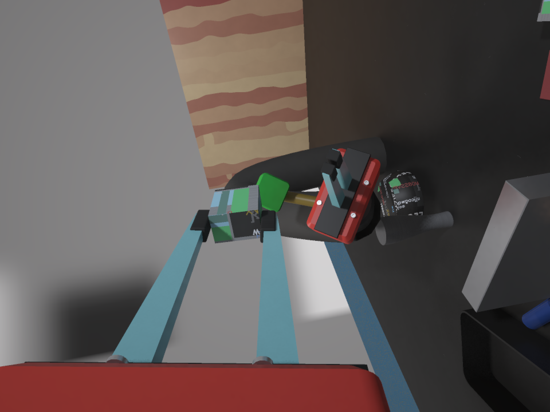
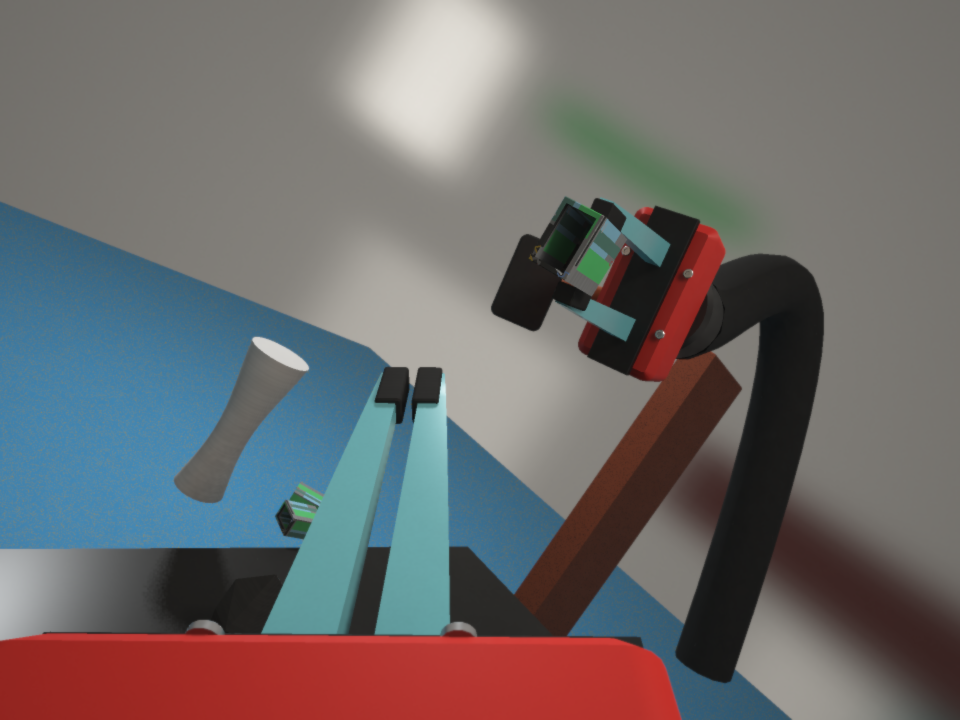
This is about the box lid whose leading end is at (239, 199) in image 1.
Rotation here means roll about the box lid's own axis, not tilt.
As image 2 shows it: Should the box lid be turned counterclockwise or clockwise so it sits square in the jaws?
Counterclockwise
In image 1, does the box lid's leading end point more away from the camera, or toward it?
Away
